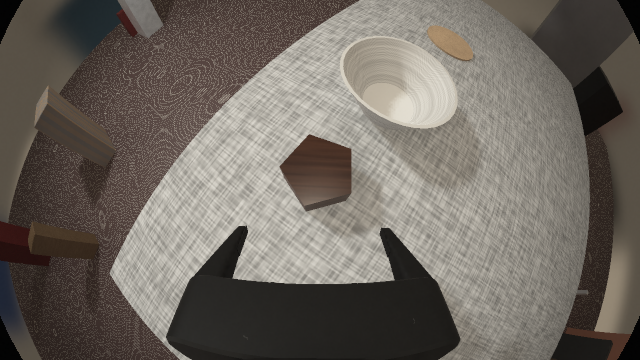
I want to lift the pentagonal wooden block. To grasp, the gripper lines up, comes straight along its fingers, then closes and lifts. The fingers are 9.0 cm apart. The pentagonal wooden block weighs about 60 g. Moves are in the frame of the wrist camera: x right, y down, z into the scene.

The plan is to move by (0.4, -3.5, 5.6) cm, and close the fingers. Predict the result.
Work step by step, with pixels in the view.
Open fingertips: (270, 177) and (368, 178)
Their height above the table: 2.4 cm
Way in: clear.
The fingers overlap it by 1.8 cm from their tips.
Width at the pads: 5.8 cm
Once gripped, the pads press on it about 20° from head-on.
Weight: about 60 g
Center of mass: (318, 174)
The pads can hold that.
Answer: It's held firmly, and lifts cleanly.

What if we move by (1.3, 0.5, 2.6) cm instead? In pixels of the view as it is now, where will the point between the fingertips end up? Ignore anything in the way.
(331, 228)

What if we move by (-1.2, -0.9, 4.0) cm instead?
(301, 209)

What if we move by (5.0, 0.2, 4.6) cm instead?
(371, 220)

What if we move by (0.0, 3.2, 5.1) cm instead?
(315, 251)

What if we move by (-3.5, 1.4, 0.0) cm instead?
(263, 249)

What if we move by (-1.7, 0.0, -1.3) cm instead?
(285, 235)

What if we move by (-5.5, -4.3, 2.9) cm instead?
(247, 169)
